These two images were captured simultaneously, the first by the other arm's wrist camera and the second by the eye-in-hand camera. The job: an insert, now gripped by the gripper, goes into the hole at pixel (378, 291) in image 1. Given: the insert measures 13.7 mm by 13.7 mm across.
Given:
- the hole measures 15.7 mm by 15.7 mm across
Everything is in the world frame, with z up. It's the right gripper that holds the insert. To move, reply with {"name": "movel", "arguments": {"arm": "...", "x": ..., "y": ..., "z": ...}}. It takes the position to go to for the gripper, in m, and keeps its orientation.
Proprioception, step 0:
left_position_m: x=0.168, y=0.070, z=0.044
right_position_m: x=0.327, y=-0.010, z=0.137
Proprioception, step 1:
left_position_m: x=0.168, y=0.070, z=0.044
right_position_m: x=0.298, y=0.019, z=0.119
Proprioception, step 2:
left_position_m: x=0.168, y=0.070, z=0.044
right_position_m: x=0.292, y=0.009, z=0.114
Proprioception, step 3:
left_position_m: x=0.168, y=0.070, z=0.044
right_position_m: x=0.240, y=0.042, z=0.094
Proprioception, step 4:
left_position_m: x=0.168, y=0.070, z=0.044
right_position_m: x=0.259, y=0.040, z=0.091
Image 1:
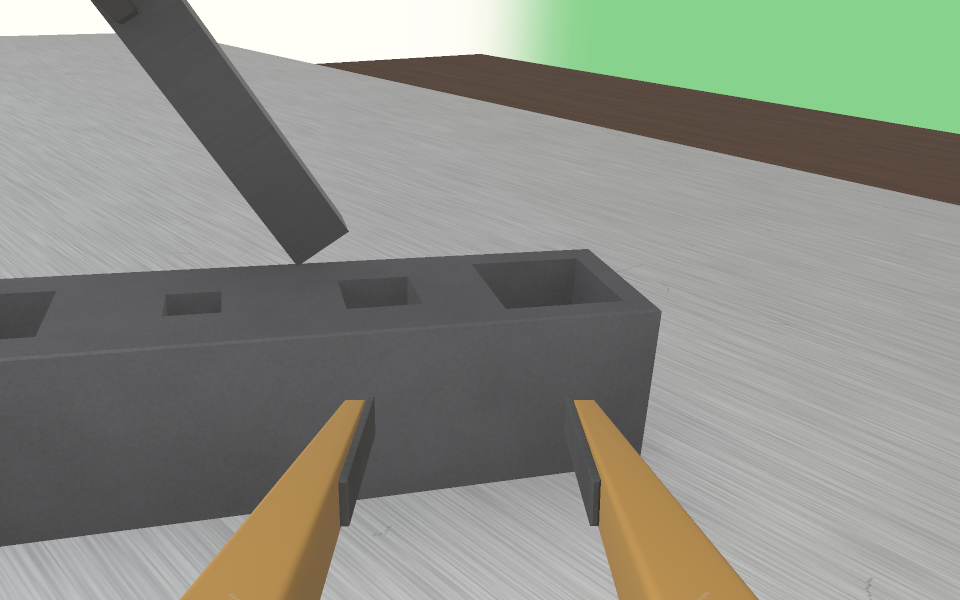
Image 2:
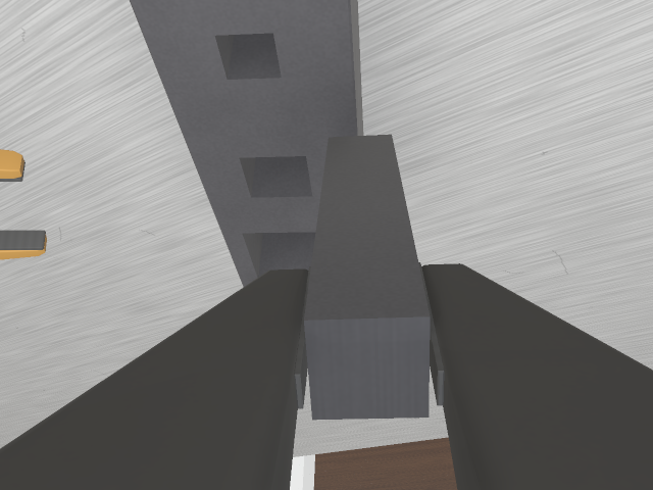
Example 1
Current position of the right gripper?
x=0.259, y=0.040, z=0.091
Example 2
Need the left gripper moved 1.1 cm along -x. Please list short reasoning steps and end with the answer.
Now at x=0.168, y=0.070, z=0.044
Move by x=-0.011, y=0.000, z=0.000
x: 0.168 - 0.011 = 0.157
y: 0.070 + 0.000 = 0.070
z: 0.044 + 0.000 = 0.044
Answer: {"name": "movel", "arguments": {"arm": "left", "x": 0.157, "y": 0.070, "z": 0.044}}
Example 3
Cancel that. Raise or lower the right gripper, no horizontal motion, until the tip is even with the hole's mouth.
{"name": "movel", "arguments": {"arm": "right", "x": 0.259, "y": 0.040, "z": 0.086}}
